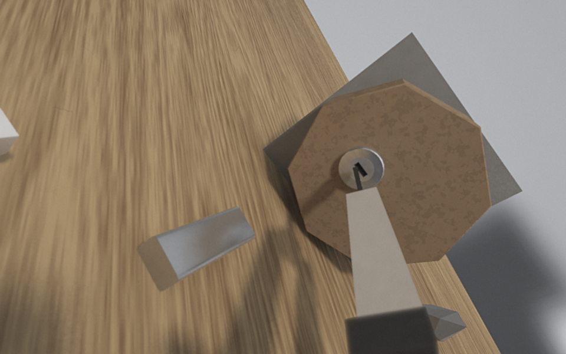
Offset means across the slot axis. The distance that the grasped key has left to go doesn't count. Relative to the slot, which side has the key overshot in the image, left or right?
Left
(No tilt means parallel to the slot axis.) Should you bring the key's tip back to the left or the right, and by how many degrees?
The right, 14.8°
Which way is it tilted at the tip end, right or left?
left
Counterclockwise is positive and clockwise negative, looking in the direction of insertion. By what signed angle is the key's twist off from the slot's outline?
-22.6°
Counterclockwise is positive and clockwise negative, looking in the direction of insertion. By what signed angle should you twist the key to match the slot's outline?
+22.6°
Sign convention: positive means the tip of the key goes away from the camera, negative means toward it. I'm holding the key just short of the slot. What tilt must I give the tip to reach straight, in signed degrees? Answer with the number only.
11.6
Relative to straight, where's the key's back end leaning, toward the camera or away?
It's leaning away from the camera.
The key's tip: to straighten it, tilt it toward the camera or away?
Away, by 11.6°.
